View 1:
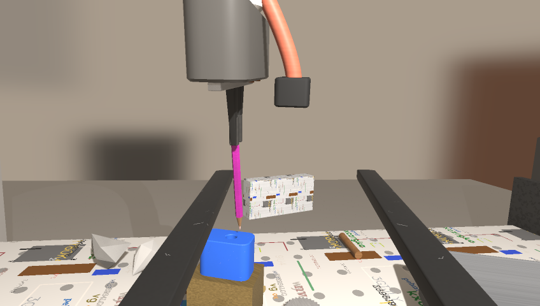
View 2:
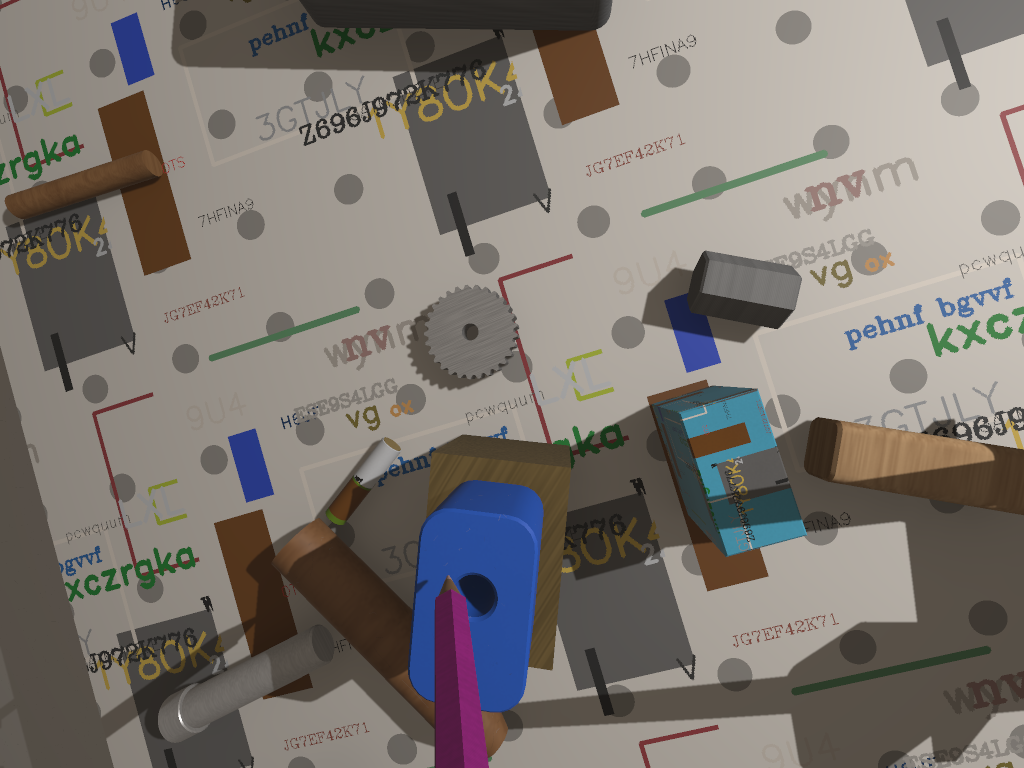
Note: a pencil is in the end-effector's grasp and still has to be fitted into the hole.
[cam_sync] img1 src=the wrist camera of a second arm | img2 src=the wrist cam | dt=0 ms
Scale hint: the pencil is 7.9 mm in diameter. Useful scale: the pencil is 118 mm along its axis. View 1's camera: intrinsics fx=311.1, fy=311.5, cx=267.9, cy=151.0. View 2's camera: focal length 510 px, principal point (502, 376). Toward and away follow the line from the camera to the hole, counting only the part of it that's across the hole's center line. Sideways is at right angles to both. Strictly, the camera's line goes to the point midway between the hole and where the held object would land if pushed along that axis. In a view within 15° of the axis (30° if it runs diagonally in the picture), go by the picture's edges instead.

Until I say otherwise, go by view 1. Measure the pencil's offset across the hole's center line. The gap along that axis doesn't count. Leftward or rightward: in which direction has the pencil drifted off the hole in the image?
Rightward
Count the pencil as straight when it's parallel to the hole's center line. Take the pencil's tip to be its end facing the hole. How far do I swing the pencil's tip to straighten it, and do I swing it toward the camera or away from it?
14°, toward the camera
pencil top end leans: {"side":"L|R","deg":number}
{"side":"L","deg":4}
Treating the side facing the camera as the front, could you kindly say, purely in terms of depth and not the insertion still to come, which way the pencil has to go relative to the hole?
Toward the front
